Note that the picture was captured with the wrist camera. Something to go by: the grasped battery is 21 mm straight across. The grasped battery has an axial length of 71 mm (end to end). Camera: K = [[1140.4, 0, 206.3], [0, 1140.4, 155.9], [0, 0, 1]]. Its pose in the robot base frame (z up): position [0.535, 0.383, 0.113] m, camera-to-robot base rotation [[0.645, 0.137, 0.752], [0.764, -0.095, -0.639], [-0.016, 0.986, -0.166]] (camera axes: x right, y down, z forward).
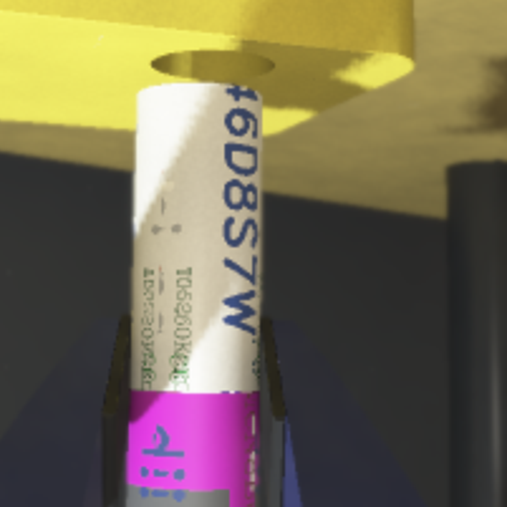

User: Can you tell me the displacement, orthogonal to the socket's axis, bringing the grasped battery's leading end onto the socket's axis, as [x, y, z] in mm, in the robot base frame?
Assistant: [4.2, -0.8, 0.0]

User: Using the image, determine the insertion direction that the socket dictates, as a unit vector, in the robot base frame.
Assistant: [0.00, 0.00, -1.00]

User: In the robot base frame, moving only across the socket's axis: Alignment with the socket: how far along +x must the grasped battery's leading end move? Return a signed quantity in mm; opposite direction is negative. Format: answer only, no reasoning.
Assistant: 4

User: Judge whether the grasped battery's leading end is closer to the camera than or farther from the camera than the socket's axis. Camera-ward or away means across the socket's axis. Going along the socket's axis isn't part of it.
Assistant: closer

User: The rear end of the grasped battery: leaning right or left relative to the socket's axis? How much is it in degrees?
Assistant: 0°

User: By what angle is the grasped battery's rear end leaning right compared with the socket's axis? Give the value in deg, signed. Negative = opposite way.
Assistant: 0

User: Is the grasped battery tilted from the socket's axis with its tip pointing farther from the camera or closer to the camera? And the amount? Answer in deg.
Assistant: 0°
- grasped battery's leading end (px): [199, 94]
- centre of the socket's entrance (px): [212, 65]
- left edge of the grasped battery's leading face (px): [137, 93]
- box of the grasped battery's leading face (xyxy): [138, 80, 261, 107]
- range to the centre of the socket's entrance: 19.8 cm
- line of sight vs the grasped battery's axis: 77°
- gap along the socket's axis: 6 mm
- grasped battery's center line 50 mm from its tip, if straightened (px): [194, 397]
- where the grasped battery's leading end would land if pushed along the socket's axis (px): [200, 60]
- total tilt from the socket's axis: 0°
